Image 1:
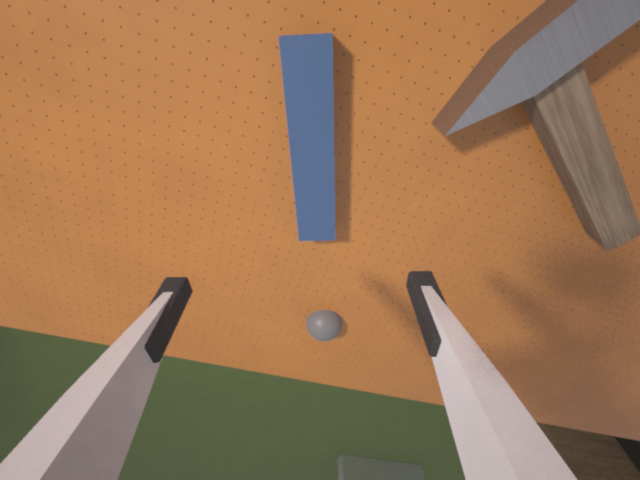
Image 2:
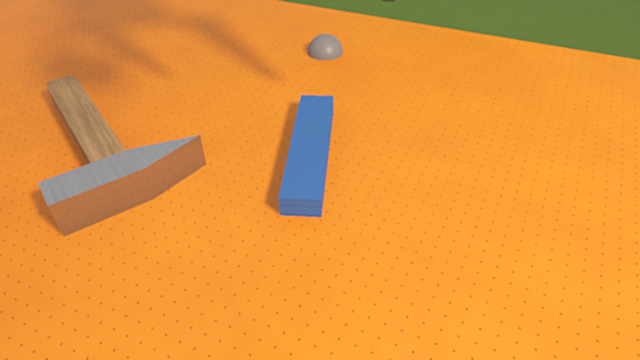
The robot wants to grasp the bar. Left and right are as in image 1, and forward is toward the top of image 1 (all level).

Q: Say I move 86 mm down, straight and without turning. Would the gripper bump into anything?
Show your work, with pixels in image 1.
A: Path of the gripper's tip: (298, 281) to (305, 182)
Height above the table: 112 mm to 27 mm
Nothing is in the way.
Answer: No

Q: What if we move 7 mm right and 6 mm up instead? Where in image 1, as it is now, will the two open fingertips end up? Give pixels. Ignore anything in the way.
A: (204, 295) and (430, 290)

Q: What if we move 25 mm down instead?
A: (209, 244) and (393, 240)

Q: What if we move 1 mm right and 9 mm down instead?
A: (201, 268) and (403, 263)

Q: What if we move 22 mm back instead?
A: (203, 321) and (397, 317)
